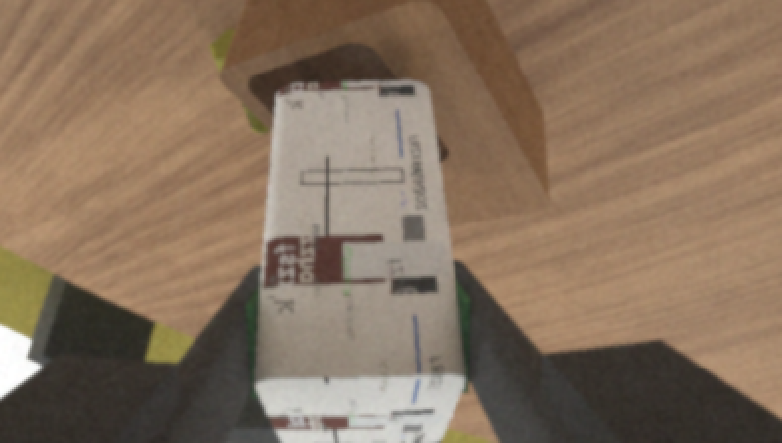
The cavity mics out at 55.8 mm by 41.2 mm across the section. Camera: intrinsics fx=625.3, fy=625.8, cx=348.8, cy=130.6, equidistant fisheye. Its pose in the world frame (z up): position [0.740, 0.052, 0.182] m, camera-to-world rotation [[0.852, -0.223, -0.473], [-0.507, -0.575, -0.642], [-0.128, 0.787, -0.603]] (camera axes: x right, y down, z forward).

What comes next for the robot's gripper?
Swing the held block's back end 8 deg left and 6 deg farther from the camera, pivoting on its leading end. Twist it 29 deg counterclockwise, as seen from its back end. Move the held block 0.2 cm left. Then guide it straight in.
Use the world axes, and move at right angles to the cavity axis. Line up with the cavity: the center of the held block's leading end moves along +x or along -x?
-x
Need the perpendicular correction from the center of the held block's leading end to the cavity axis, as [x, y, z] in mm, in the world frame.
[-1.8, 0.9, 0.0]
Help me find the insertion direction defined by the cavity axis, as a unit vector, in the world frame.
[0.00, 0.00, -1.00]
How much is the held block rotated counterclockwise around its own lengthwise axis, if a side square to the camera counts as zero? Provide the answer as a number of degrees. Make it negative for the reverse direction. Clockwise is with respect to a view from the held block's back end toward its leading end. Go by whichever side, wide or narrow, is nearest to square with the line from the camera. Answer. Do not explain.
0
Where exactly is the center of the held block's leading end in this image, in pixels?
(354, 151)
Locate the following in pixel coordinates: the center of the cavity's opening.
(351, 121)
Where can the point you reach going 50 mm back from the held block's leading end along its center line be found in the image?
(358, 315)
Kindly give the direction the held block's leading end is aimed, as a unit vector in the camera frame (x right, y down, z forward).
[-0.01, -0.74, 0.68]
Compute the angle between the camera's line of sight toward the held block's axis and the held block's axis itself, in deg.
49 deg
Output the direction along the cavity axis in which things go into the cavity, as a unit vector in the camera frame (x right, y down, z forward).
[0.13, -0.79, 0.60]
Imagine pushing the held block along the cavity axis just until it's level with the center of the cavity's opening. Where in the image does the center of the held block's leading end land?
(358, 122)
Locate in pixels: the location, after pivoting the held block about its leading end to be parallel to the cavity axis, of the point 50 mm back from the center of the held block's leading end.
(328, 321)
